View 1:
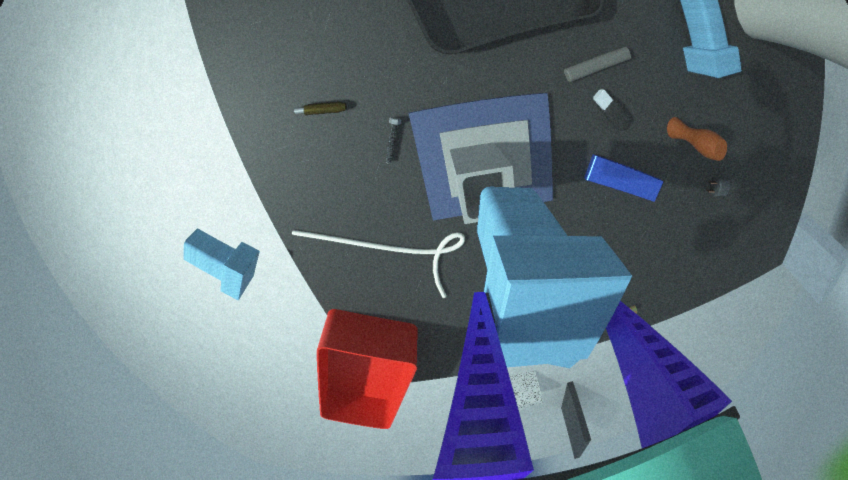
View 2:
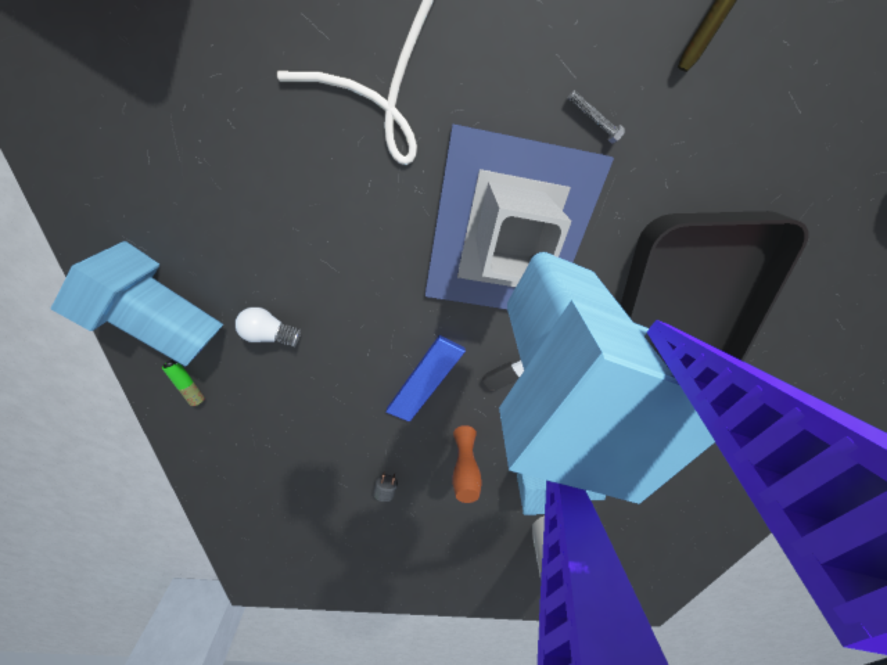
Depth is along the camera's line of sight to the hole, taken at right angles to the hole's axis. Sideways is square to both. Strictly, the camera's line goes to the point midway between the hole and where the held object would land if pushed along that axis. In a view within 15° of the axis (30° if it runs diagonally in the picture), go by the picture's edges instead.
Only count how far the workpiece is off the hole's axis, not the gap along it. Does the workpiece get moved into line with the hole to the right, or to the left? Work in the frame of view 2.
left

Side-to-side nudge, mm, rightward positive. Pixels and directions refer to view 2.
-2 mm

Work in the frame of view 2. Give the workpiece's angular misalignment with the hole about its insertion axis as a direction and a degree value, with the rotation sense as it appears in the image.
clockwise 12 deg

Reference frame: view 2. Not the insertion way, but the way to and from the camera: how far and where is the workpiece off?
8 mm too far from the camera

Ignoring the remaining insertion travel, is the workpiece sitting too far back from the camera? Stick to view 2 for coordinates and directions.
Yes.

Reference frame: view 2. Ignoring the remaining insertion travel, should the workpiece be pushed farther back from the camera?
No.
